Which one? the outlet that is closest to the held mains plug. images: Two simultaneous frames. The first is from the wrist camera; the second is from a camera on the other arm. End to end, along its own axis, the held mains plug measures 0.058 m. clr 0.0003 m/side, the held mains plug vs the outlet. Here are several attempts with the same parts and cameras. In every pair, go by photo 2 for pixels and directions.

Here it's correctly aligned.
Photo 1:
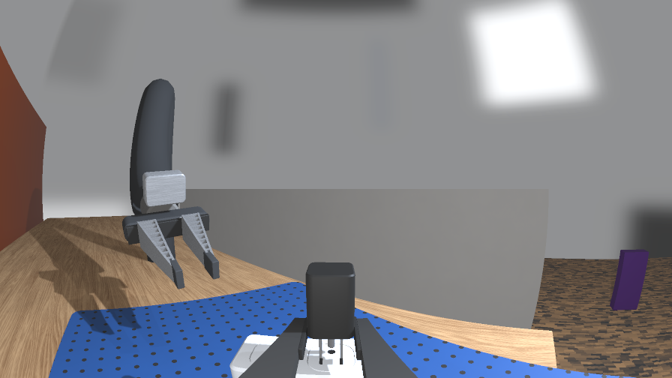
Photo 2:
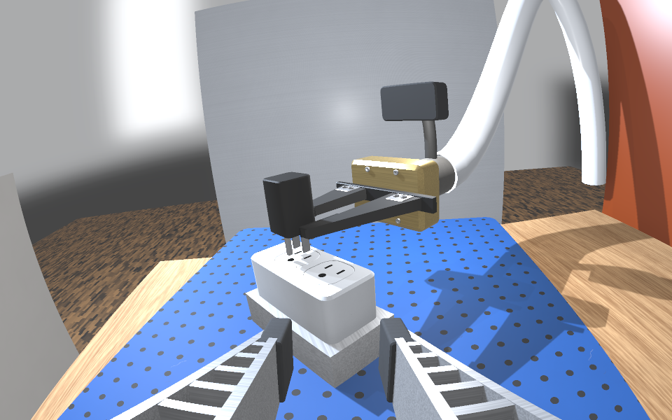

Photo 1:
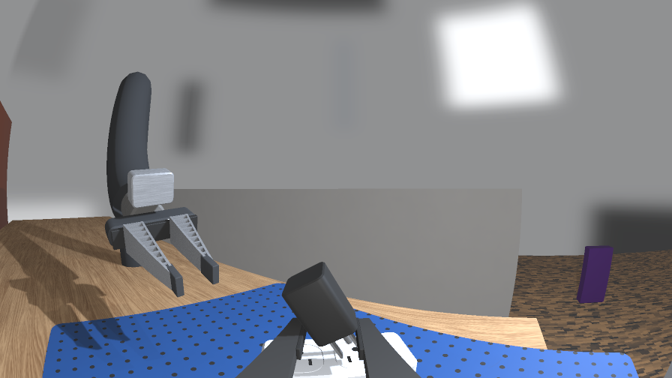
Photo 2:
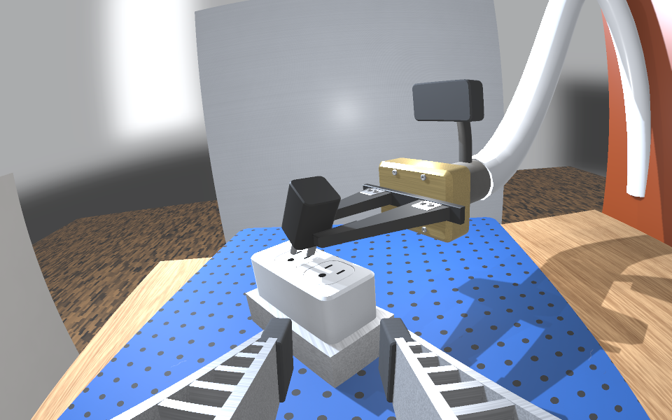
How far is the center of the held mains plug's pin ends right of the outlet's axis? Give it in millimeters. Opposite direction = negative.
3

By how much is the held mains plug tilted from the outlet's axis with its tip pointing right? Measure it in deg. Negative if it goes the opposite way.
-15

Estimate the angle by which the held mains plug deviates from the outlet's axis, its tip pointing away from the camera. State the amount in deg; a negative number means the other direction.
26

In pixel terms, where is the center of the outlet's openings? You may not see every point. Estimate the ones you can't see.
[297, 257]

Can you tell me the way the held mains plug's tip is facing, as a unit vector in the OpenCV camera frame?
[-0.24, 0.75, 0.62]
